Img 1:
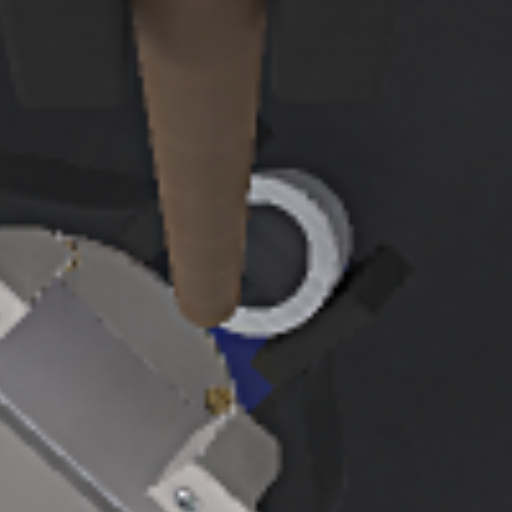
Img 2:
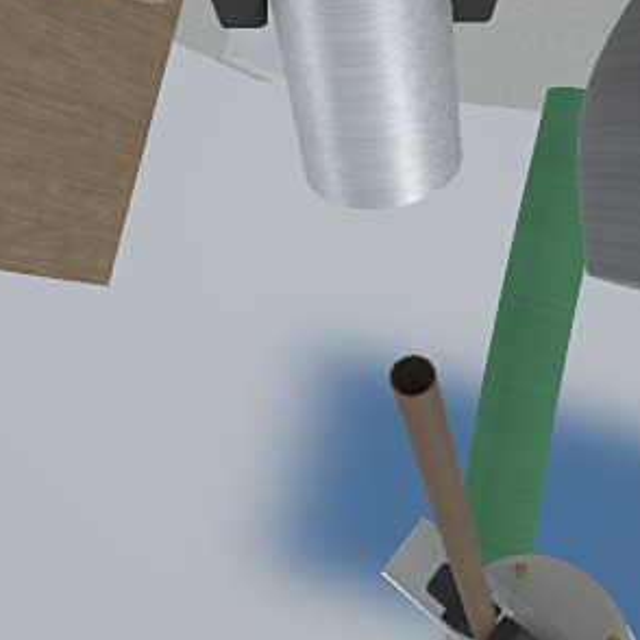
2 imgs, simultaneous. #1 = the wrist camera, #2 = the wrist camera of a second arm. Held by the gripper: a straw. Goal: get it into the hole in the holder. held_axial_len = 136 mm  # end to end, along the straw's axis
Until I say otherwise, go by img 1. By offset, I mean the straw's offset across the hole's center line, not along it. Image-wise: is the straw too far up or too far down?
Too far down

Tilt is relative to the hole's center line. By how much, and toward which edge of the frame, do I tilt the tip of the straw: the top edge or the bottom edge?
11.8° toward the top edge

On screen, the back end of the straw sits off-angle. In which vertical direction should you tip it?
Down

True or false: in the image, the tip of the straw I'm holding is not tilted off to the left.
False
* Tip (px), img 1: [207, 295]
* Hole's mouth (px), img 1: [257, 256]
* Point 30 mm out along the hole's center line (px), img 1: [230, 274]
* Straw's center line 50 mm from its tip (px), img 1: [205, 218]
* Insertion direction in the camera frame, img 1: [0.08, -0.20, 0.98]
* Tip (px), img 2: [412, 375]
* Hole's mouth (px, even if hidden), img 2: [383, 163]
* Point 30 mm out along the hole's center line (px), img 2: [407, 340]
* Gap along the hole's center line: 34.4 mm
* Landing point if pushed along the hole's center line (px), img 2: [385, 176]
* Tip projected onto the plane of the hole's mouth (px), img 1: [240, 271]
